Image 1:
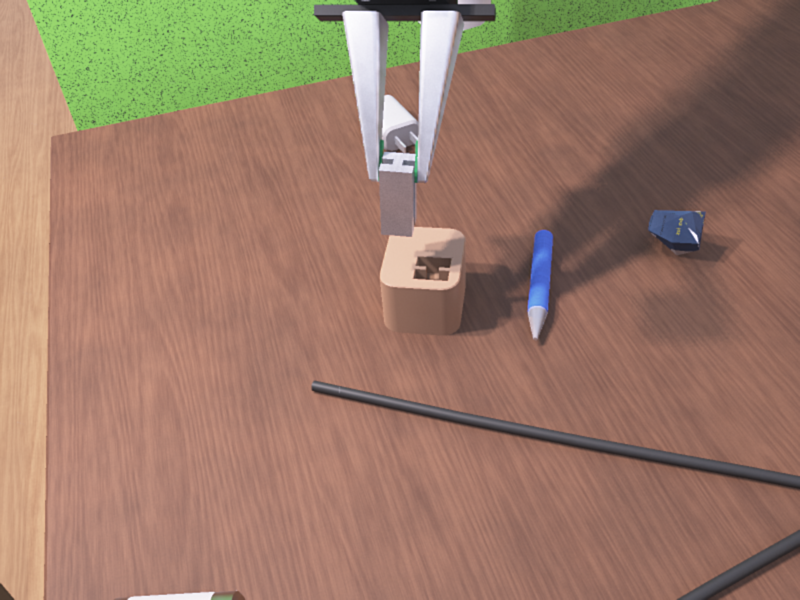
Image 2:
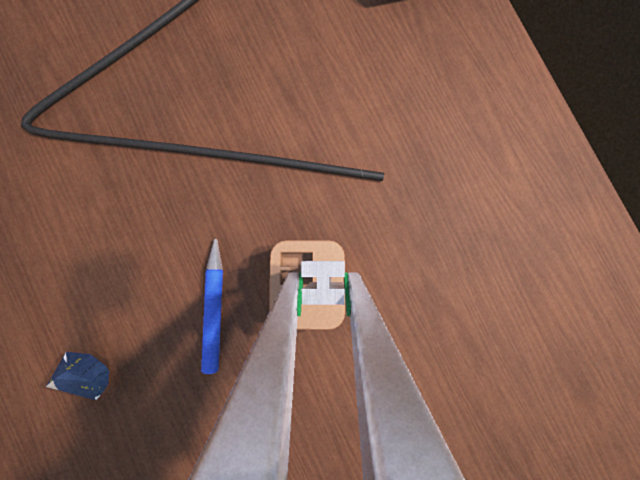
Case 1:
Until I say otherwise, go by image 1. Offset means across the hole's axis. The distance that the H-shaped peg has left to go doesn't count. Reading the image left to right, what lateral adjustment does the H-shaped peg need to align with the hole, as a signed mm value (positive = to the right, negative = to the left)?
+18 mm

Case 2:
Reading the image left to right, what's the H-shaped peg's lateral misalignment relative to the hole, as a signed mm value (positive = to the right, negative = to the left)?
-18 mm

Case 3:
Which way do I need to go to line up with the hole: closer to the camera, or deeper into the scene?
Closer to the camera.

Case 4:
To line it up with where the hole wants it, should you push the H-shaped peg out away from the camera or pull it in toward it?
Pull in

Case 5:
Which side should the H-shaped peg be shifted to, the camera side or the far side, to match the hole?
The camera side, 7 mm.

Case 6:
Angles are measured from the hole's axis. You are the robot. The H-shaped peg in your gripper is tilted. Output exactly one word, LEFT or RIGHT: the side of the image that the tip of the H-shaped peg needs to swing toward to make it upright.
RIGHT

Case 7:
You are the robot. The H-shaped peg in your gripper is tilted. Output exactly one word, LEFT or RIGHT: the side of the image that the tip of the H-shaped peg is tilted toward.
LEFT
